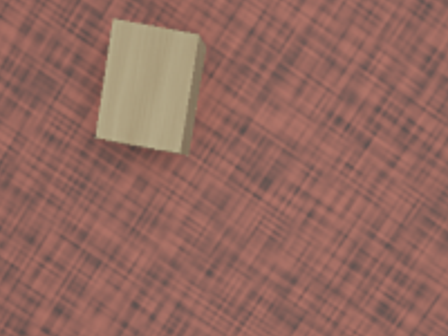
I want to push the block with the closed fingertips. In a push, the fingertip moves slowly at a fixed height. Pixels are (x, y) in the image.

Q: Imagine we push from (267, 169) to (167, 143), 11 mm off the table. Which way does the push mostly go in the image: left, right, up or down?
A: left

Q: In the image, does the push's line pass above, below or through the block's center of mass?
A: Below it

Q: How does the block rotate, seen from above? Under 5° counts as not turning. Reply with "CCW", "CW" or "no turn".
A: CW
